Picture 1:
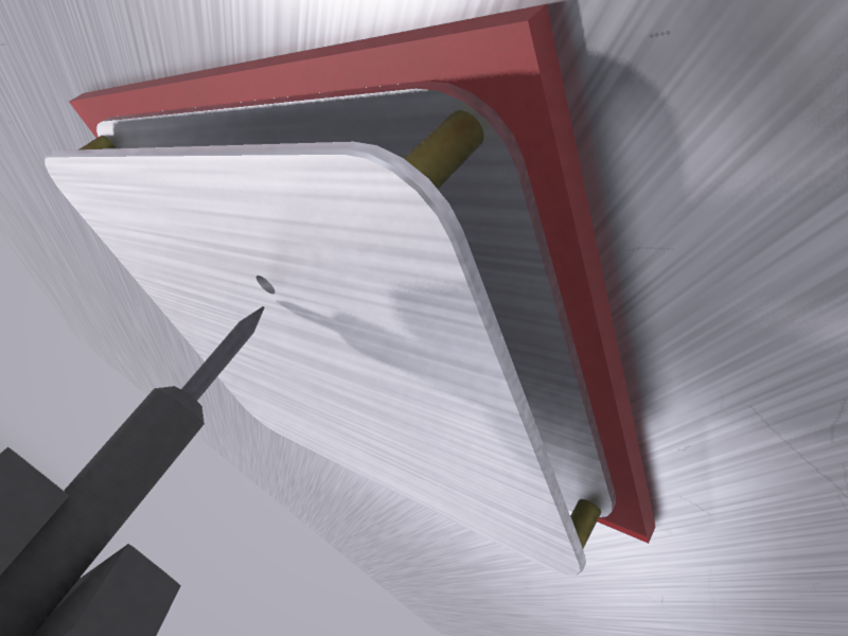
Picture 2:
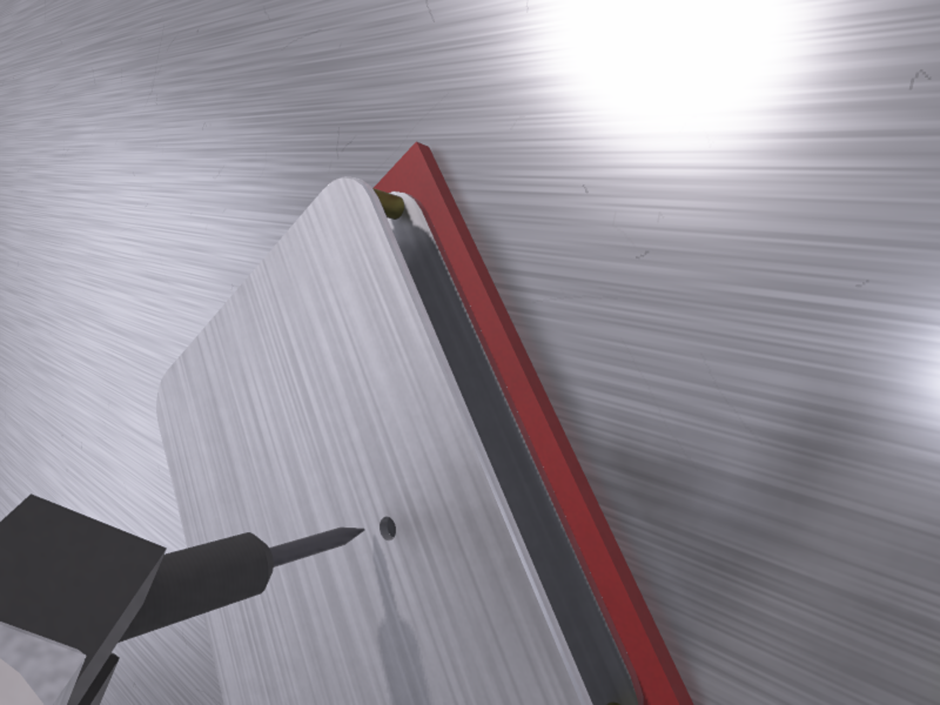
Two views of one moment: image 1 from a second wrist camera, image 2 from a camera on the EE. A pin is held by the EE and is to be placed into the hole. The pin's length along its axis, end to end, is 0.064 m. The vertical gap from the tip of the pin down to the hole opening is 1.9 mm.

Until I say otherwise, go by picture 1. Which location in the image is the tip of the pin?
(263, 307)
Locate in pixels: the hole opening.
(265, 284)
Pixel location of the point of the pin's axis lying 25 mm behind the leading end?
(164, 424)
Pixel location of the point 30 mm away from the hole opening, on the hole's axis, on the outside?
(123, 417)
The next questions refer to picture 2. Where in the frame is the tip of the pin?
(364, 529)
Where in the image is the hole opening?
(387, 528)
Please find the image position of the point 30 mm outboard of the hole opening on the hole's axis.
(233, 566)
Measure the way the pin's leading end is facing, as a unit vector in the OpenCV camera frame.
[0.68, -0.04, 0.73]
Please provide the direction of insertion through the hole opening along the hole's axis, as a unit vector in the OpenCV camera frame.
[0.63, 0.03, 0.77]
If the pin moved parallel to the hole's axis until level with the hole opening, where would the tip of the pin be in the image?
(372, 527)
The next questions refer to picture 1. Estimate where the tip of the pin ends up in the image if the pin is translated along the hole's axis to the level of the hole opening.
(271, 299)
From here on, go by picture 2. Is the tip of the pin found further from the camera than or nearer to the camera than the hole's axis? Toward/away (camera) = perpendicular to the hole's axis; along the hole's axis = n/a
Further
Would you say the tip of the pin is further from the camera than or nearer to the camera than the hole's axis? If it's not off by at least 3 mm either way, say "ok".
Further
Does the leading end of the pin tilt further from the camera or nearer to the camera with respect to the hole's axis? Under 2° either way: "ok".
Nearer
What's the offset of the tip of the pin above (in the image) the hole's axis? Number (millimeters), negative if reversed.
0.8
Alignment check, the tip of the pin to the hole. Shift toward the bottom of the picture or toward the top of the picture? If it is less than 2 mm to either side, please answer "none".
none
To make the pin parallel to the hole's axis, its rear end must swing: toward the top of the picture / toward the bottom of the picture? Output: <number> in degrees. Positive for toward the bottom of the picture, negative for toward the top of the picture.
-3
